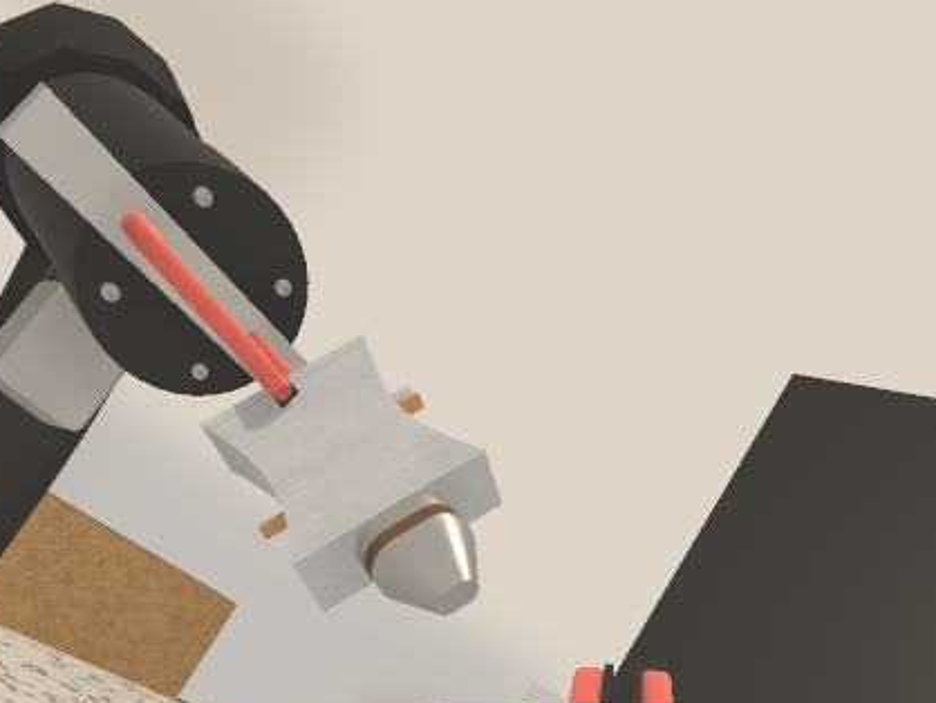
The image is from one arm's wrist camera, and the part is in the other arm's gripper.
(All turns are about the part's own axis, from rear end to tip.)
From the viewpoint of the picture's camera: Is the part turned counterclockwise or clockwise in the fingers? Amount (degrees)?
clockwise, 17°
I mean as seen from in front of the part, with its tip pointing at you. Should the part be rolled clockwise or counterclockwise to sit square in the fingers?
counterclockwise
